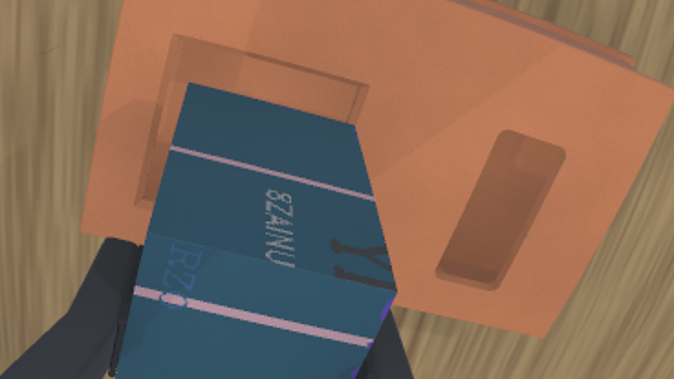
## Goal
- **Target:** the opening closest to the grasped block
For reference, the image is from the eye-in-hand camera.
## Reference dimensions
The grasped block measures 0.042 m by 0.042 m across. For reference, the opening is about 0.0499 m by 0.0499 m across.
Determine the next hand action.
It's lined up and straight, so slide it straight in.
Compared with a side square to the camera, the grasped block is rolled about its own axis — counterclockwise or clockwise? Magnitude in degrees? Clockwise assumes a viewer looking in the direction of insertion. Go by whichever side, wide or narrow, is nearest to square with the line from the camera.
clockwise, 12.9 degrees
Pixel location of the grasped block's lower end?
[250, 176]
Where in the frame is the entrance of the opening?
[246, 148]
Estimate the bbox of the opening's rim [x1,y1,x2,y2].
[141, 41, 361, 242]
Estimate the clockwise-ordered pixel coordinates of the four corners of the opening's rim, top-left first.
[178, 41], [361, 90], [305, 242], [141, 202]
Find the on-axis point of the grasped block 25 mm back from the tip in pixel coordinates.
[248, 228]
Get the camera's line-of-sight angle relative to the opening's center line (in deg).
25.1 degrees
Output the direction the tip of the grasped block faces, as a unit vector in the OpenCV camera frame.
[0.05, -0.53, 0.85]
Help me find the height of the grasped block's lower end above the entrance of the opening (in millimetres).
16.4 mm
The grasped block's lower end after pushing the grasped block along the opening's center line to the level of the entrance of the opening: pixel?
[251, 149]
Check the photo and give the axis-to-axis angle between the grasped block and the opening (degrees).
0.5 degrees
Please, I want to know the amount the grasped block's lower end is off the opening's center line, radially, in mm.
1.3 mm
